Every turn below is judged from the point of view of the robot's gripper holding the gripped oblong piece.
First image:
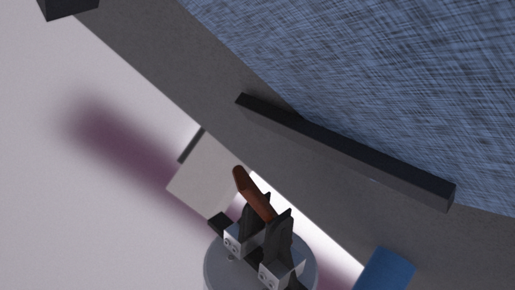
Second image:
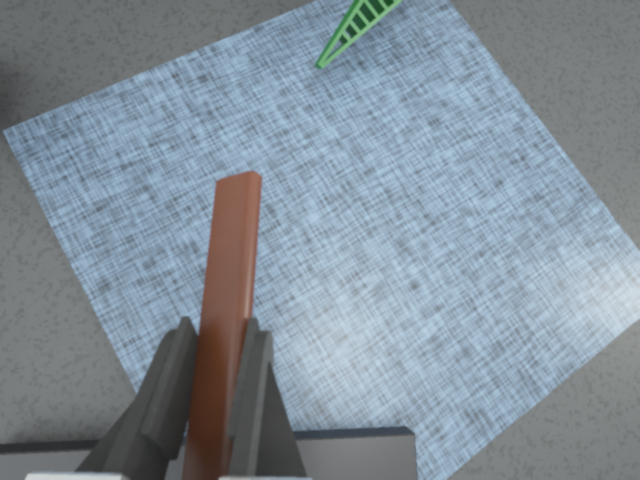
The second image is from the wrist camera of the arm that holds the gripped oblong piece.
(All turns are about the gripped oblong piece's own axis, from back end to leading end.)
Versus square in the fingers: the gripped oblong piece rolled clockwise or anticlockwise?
anticlockwise

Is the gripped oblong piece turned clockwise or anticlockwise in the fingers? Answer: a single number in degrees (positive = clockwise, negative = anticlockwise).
-28
